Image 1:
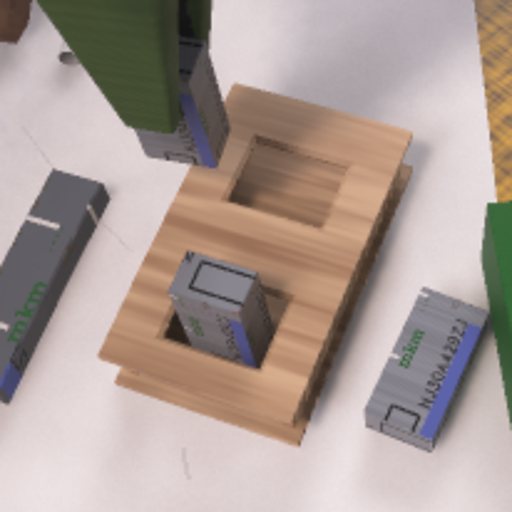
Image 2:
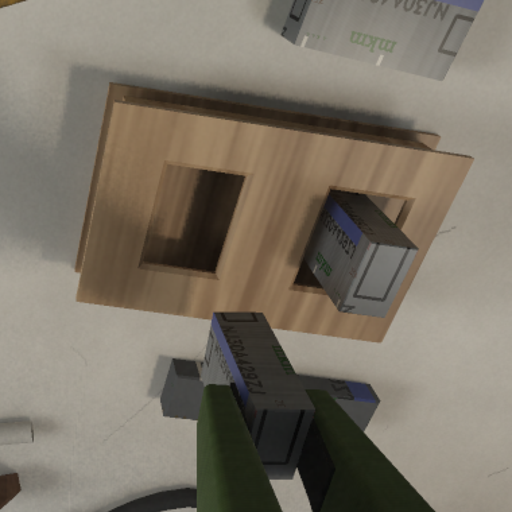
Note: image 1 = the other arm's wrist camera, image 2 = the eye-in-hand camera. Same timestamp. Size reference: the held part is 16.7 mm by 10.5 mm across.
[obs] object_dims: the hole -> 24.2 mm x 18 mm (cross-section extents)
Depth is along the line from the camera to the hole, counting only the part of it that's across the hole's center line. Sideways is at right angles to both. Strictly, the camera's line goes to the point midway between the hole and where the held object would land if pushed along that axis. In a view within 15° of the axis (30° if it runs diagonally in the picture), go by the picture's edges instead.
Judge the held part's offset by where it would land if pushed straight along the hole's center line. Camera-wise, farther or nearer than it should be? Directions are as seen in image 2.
Farther
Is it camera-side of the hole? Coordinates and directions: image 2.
No.
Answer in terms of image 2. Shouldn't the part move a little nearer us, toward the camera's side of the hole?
Yes
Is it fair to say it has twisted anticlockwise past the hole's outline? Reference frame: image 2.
Yes
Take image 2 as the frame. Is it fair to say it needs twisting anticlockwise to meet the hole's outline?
No
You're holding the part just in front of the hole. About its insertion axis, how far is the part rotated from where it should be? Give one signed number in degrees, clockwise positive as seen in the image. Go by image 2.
-7°
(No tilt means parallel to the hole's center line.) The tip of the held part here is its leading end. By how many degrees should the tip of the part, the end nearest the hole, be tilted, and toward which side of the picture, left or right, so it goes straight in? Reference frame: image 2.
2° to the right
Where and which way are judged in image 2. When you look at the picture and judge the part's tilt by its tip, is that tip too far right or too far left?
The tip is too far left.
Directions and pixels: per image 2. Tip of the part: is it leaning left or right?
Left.
